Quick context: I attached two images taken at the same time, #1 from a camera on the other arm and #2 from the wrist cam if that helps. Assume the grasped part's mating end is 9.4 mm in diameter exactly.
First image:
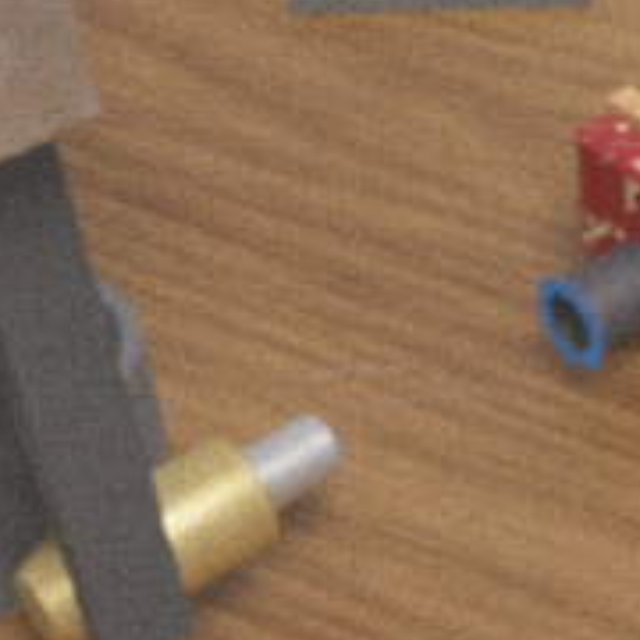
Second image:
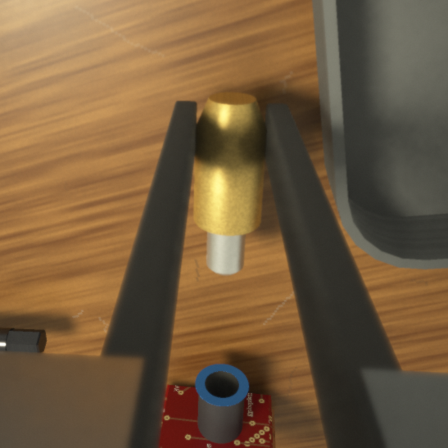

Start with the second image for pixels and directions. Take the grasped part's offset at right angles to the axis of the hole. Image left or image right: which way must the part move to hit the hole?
Image right
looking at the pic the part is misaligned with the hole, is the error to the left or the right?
to the left
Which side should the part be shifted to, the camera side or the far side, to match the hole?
The far side, 5.2 mm.
